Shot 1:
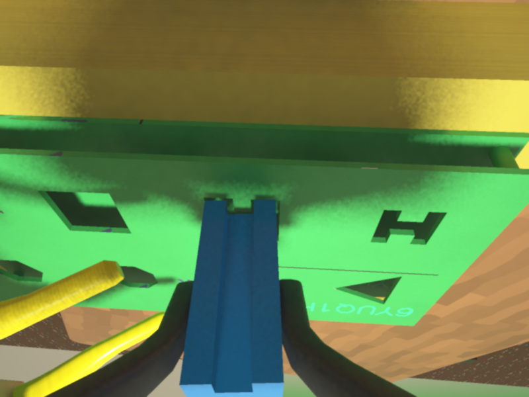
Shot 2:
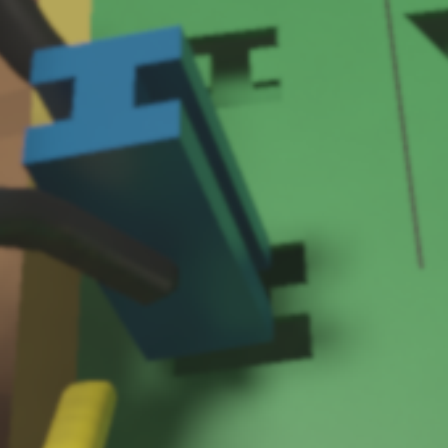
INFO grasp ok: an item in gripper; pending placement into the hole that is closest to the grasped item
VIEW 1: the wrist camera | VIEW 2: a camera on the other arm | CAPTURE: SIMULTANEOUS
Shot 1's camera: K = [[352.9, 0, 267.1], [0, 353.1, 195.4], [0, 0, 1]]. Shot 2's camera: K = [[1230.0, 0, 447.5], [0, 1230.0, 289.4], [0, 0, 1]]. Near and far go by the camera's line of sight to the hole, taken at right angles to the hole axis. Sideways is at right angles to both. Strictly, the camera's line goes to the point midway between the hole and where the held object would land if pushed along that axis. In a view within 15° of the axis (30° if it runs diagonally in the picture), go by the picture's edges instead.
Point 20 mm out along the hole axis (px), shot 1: (236, 283)
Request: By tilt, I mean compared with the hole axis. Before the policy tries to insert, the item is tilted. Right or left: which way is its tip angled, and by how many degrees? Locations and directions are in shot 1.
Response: Left, 4.0 degrees
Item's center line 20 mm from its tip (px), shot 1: (239, 286)
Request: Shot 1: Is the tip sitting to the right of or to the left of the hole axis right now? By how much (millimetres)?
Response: Left, 0.4 mm
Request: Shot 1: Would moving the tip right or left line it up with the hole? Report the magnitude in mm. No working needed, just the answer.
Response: Right, 0.4 mm
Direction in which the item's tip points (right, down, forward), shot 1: [-0.02, -0.73, 0.68]
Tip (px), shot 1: (242, 222)
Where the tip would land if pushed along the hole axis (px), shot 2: (214, 309)
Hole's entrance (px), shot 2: (239, 306)
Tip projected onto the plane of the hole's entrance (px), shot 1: (243, 213)
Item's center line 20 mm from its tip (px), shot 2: (167, 216)
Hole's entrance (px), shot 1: (243, 220)
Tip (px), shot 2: (210, 298)
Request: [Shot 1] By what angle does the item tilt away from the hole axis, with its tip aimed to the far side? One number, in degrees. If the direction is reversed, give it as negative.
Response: 4.7
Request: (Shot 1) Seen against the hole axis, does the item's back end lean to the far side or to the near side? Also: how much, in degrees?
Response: Near side, 4.7°
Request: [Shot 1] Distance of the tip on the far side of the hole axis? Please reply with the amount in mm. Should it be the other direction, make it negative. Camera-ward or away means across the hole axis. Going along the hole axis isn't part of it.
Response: -3.8
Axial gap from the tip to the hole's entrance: 3.2 mm
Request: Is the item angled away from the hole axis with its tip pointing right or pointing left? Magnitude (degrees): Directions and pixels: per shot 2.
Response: Right, 2.6°
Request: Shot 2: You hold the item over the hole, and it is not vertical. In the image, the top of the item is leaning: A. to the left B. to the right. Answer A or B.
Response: A
